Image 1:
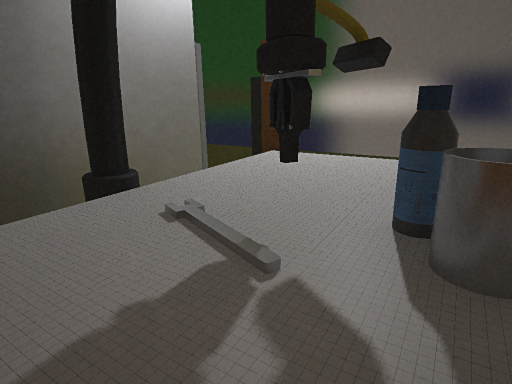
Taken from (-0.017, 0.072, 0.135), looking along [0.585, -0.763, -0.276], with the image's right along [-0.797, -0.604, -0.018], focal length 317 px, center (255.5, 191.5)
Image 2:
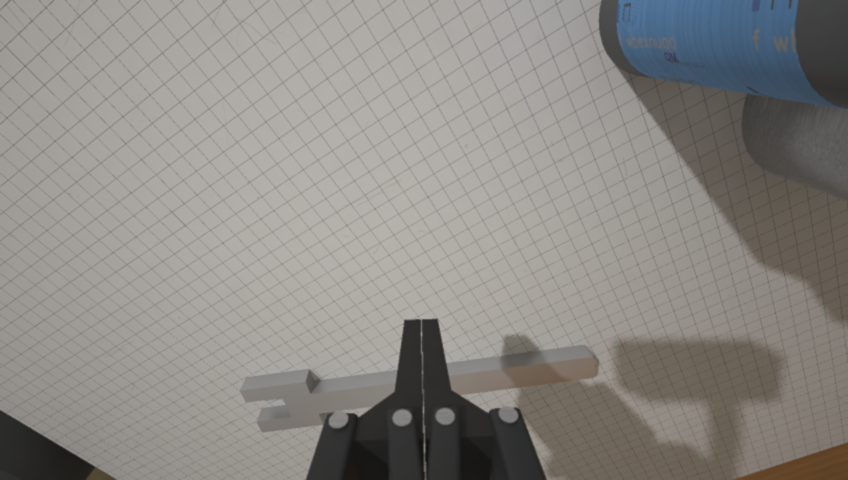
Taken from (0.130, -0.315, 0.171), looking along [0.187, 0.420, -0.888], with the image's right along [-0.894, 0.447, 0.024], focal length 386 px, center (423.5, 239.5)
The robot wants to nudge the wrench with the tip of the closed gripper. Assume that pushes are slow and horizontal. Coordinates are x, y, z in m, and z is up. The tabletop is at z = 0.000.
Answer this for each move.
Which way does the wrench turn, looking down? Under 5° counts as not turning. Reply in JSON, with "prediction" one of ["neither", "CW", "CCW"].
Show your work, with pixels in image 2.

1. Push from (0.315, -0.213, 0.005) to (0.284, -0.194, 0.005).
Center of mass: (403, 385)
Path: (211, 378) to (274, 380)
The line of the push goes through the center of mass.
That leaves almost no lever to turn it.
Answer: {"prediction": "neither"}
